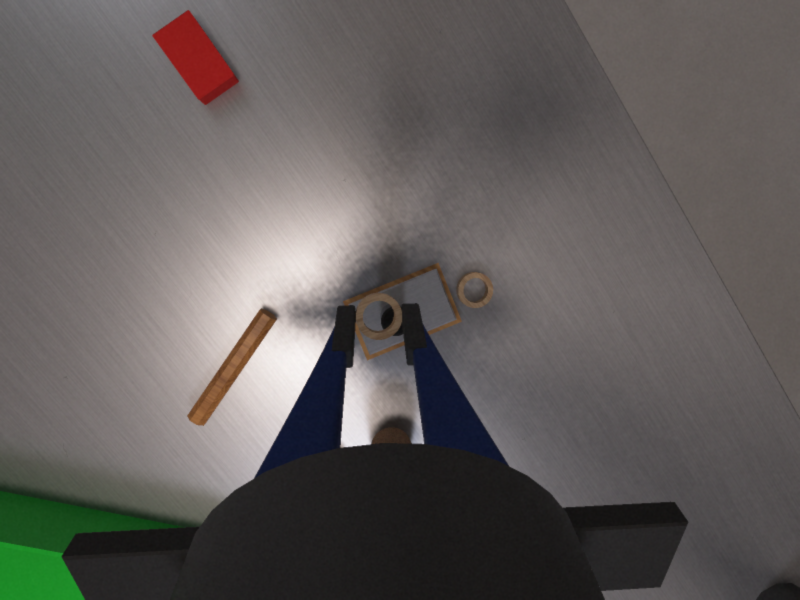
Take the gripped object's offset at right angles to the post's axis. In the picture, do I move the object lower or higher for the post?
Move it lower in the picture.

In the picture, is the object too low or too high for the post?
It's too high in the picture.

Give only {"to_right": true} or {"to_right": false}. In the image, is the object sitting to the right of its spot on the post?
{"to_right": false}

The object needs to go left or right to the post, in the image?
Right

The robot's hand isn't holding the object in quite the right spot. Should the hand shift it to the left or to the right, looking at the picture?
It should shift it to the right.
